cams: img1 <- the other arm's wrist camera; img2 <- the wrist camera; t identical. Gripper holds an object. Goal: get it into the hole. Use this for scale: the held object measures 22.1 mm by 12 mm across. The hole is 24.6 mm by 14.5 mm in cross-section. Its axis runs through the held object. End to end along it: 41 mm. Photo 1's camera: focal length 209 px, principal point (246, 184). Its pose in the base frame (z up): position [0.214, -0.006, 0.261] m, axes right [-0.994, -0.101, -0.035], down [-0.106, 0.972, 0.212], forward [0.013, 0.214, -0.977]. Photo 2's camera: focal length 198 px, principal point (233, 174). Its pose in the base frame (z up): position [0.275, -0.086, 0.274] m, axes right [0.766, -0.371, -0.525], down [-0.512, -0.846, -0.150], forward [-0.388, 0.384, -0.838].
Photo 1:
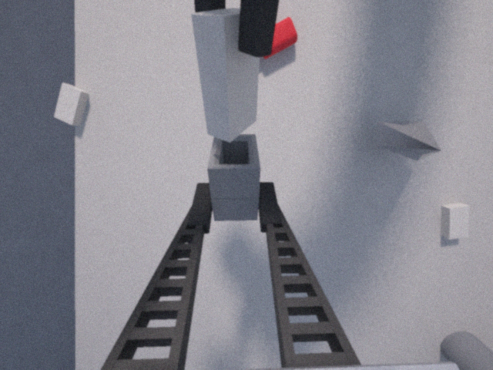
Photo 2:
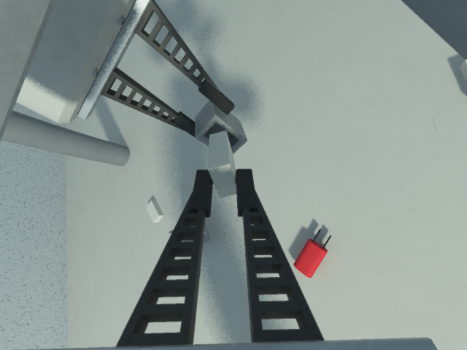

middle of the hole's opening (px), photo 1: (234, 148)
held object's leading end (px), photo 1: (233, 127)
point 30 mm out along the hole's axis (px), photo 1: (232, 84)
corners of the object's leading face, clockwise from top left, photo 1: (207, 134), (235, 115), (256, 121), (230, 142)
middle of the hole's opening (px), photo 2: (222, 139)
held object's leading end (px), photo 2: (222, 146)
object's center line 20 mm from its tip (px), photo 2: (222, 161)
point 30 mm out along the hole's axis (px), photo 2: (226, 162)
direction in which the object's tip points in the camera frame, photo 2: [-0.08, -0.60, 0.79]
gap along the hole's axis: 12.1 mm
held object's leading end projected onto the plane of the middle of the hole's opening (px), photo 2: (220, 137)
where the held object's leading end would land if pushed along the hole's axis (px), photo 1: (233, 150)

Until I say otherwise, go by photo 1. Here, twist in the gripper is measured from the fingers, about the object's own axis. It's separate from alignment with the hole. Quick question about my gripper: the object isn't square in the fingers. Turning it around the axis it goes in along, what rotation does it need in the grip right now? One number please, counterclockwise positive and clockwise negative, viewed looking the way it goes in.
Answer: -13.4°

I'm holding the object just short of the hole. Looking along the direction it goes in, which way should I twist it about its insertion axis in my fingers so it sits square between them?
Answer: Clockwise

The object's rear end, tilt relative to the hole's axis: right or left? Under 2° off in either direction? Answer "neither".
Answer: neither

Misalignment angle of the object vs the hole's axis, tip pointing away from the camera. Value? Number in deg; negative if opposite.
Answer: 5.6

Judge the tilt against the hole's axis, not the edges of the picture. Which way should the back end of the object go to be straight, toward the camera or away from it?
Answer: Away from the camera, by 5.6°.

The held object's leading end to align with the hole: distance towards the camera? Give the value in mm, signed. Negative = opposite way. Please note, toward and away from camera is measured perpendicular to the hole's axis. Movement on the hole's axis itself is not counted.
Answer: -2.0

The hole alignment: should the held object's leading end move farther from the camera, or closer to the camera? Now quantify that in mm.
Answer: 2.0 mm farther

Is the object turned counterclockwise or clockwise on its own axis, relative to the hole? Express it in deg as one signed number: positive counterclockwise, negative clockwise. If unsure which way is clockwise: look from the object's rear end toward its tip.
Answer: -33.2

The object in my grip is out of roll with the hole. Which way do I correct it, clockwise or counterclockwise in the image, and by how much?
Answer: Counterclockwise, by 33.2°.

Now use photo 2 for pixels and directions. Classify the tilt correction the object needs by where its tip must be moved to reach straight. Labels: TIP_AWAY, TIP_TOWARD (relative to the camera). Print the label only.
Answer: TIP_TOWARD

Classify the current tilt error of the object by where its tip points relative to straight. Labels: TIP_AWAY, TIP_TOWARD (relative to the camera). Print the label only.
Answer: TIP_AWAY

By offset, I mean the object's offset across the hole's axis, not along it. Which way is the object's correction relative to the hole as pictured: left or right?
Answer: Right

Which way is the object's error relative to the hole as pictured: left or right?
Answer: Left
